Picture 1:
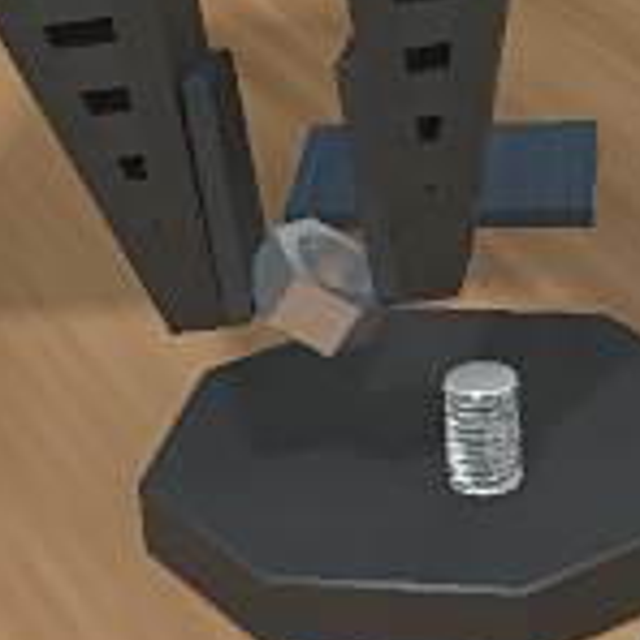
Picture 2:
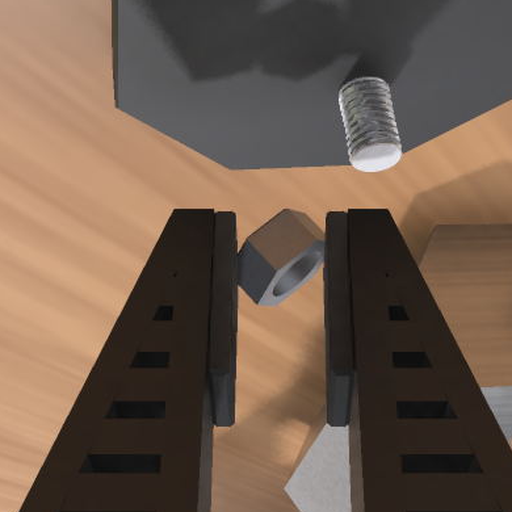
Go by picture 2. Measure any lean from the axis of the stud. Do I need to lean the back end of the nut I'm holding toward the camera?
Yes.
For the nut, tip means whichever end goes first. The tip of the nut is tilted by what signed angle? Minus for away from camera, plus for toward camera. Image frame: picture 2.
+8°
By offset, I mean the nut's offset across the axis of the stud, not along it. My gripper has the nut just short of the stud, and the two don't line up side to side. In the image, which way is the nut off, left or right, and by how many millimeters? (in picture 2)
Left, 13 mm
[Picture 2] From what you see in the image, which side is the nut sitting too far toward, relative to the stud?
The left
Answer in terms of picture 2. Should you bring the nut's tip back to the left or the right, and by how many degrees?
The right, 33°
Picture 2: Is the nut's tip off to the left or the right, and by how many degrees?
The left, 33°
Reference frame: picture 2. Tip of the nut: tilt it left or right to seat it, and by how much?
Right by 33°
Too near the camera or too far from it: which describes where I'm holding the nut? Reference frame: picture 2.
Too far from it.
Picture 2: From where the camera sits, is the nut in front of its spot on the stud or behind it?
behind
